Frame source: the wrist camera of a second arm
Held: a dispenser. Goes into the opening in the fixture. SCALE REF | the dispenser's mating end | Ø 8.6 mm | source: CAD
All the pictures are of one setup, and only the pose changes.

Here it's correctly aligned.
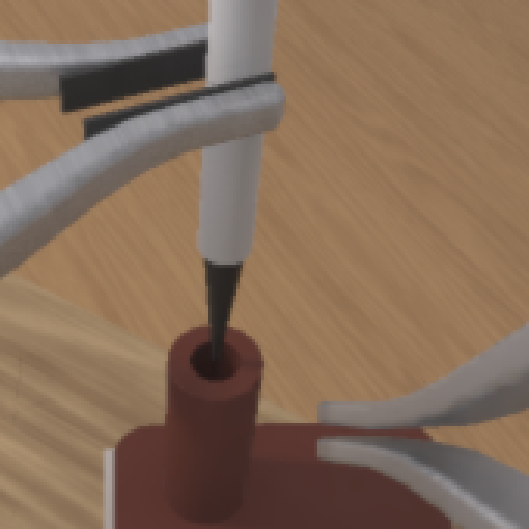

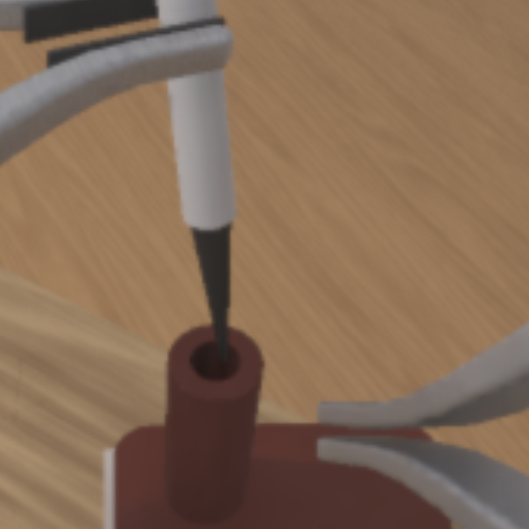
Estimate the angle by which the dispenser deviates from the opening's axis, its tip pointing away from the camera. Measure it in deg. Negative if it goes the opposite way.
-16
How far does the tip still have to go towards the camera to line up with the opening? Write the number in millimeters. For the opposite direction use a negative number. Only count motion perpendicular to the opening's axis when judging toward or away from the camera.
0.3
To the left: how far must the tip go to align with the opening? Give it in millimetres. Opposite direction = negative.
1.9
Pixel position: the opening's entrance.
(215, 360)
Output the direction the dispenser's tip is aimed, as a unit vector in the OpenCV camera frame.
[0.11, 0.80, 0.59]

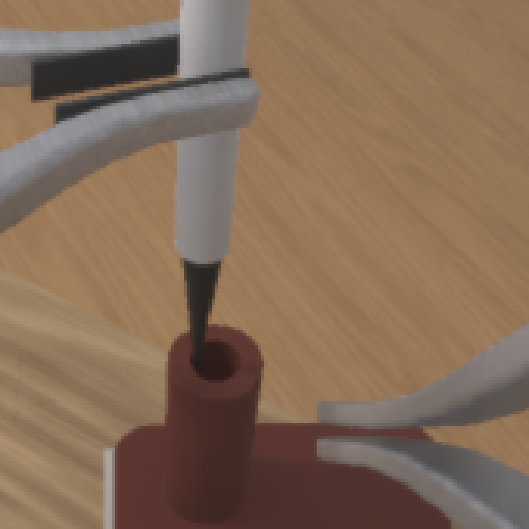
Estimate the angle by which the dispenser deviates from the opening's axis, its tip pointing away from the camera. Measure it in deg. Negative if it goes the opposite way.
0
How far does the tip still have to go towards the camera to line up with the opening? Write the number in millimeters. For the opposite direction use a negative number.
-1.4
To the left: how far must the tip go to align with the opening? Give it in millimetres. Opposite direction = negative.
-4.2
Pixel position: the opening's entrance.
(215, 360)
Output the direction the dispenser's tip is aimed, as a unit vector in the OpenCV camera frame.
[-0.02, 0.60, 0.80]

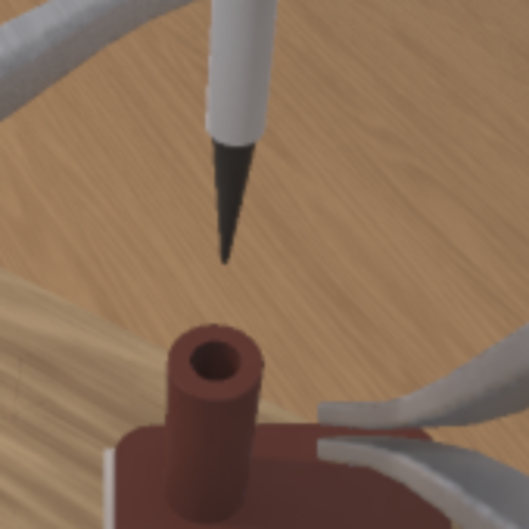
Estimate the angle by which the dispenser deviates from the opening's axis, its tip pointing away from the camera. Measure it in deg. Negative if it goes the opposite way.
0
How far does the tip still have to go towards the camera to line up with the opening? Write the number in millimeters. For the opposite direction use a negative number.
3.8
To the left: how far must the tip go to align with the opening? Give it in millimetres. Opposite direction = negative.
0.2
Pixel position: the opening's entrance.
(215, 360)
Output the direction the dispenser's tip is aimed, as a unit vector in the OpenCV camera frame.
[-0.02, 0.60, 0.80]

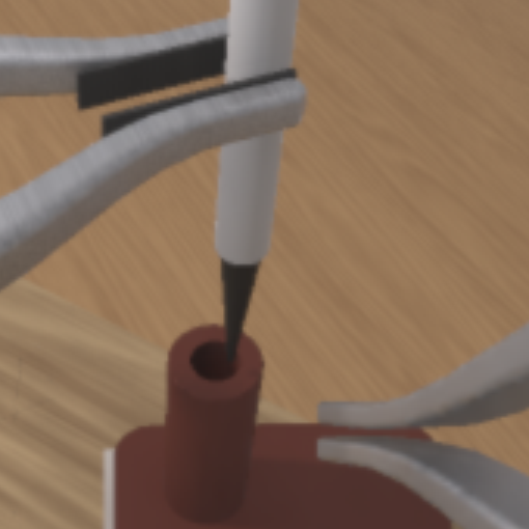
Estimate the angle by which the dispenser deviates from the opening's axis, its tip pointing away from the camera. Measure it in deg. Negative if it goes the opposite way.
0
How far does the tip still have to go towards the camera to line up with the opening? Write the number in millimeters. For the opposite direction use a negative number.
-2.3
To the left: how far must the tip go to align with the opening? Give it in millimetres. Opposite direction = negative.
3.2
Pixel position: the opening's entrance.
(215, 360)
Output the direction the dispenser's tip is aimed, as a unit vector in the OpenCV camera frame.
[-0.02, 0.60, 0.80]

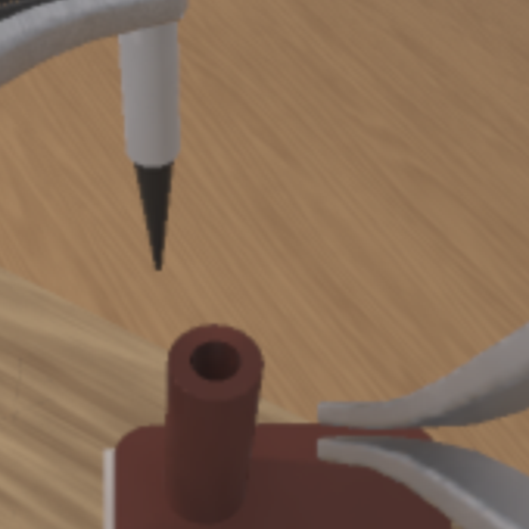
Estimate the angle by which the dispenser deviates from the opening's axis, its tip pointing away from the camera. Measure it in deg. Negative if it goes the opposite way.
1
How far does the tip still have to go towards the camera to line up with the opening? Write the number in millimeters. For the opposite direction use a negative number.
16.7
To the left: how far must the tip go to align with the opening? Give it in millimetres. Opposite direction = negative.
-13.6
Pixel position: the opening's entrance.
(215, 360)
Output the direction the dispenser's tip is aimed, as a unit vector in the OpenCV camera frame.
[0.02, 0.59, 0.81]

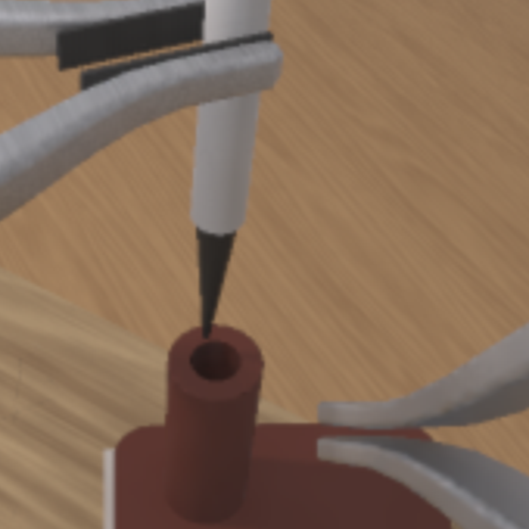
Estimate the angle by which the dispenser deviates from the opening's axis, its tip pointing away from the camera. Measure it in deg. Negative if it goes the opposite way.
-2
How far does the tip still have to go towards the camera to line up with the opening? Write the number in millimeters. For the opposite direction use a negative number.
2.0
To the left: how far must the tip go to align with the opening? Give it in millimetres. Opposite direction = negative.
-2.5
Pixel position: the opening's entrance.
(215, 360)
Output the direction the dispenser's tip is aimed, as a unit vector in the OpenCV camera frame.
[-0.04, 0.63, 0.78]
